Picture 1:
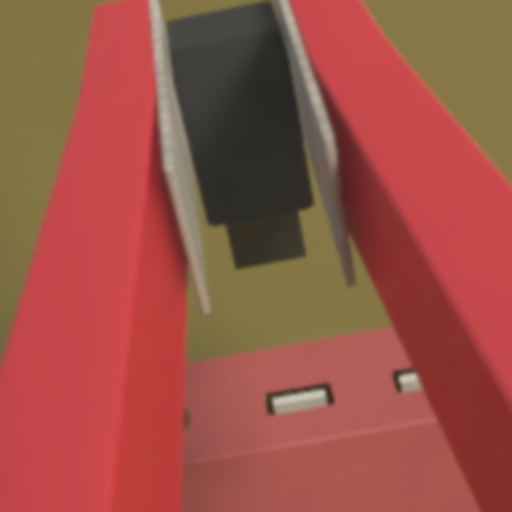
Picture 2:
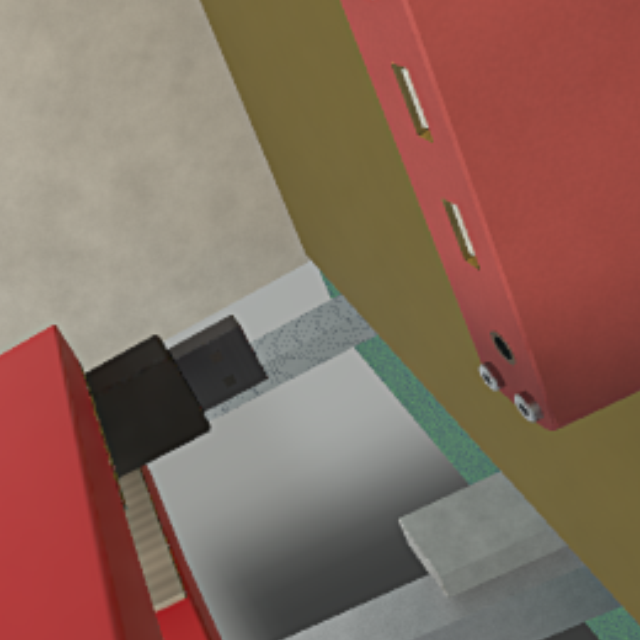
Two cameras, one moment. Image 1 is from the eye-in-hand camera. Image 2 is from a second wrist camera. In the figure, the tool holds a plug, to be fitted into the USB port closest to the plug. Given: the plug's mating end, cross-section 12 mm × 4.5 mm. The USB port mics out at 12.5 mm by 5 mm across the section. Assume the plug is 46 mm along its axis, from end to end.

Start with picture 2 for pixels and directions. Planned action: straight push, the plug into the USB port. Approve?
Yes. It's lined up and straight, so push it straight in.

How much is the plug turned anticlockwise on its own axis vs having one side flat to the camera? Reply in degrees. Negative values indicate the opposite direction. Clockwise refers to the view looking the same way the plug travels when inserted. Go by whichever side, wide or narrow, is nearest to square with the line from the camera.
-32
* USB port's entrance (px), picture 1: (299, 398)
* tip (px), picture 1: (269, 254)
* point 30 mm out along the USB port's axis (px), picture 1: (274, 280)
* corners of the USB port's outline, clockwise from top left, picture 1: (263, 393), (330, 381), (335, 404), (267, 416)
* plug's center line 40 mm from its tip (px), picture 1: (228, 57)
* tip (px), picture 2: (250, 346)
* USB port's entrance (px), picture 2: (461, 234)
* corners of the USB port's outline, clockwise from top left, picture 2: (440, 196), (457, 206), (481, 271), (464, 260)
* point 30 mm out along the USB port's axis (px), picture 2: (283, 328)
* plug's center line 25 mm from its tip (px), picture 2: (117, 417)
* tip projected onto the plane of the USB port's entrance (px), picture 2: (460, 234)
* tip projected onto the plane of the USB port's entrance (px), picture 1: (299, 398)
